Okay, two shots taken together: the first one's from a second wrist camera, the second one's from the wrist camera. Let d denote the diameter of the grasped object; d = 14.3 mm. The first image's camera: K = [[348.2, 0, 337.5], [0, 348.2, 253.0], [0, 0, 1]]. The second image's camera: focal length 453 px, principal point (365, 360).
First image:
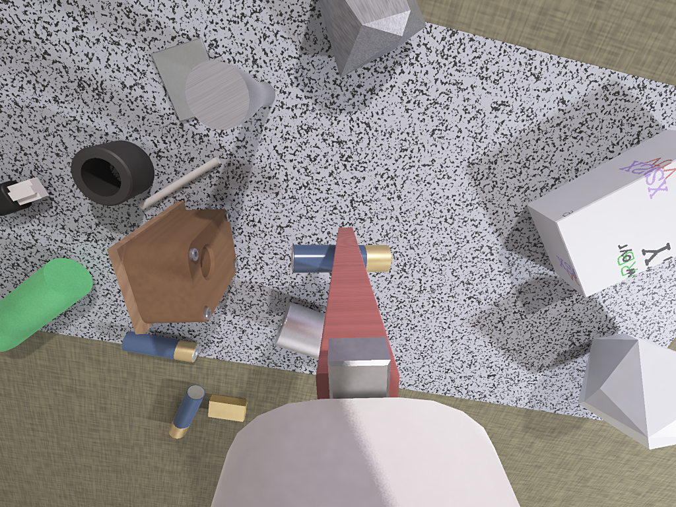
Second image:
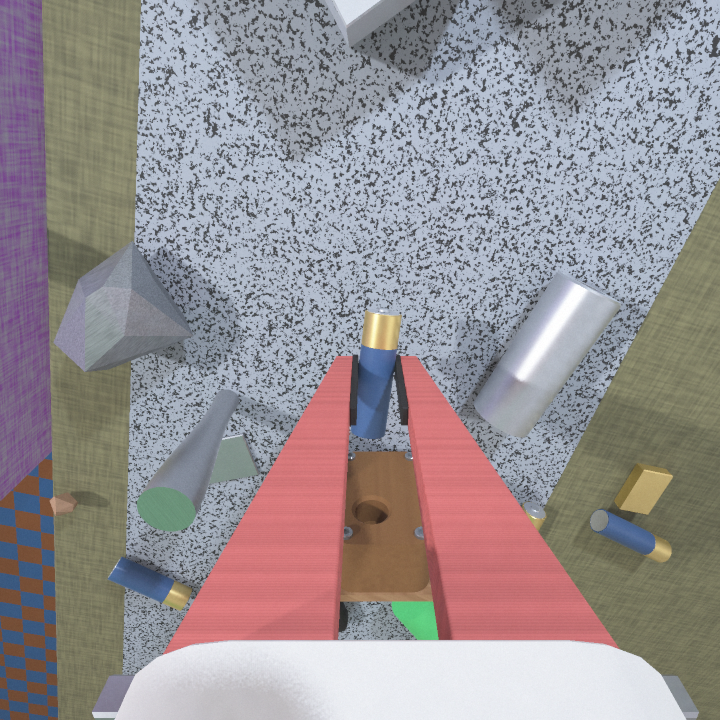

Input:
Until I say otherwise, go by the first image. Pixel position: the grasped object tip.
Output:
(292, 258)
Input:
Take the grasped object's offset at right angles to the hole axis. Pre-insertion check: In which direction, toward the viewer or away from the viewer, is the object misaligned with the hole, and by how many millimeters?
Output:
Toward the viewer, 3 mm
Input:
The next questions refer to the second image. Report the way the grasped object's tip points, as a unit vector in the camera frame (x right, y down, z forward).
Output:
[-0.12, 0.96, 0.23]
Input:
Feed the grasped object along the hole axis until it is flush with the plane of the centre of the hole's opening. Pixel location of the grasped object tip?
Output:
(367, 513)
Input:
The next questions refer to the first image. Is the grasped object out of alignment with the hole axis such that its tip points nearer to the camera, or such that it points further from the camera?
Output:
nearer
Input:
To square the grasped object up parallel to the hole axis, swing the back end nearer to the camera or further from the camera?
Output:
nearer
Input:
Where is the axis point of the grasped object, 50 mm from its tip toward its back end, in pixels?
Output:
(387, 258)
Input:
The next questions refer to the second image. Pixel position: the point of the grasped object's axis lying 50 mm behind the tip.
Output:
(383, 312)
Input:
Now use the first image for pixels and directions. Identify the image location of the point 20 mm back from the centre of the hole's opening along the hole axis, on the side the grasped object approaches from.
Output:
(246, 261)
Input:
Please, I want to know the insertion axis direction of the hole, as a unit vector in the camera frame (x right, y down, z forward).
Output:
[-1.00, 0.03, 0.01]
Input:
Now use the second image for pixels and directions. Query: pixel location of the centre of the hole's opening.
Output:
(371, 509)
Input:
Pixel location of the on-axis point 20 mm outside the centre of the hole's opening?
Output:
(372, 474)
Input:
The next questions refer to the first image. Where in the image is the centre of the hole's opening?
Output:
(207, 262)
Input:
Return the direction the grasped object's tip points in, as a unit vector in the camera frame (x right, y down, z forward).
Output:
[-0.98, 0.00, -0.22]
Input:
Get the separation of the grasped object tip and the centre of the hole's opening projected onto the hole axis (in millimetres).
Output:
44 mm
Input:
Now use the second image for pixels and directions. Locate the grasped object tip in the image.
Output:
(367, 432)
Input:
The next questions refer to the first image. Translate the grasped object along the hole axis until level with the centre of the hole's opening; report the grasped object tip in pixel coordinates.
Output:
(205, 261)
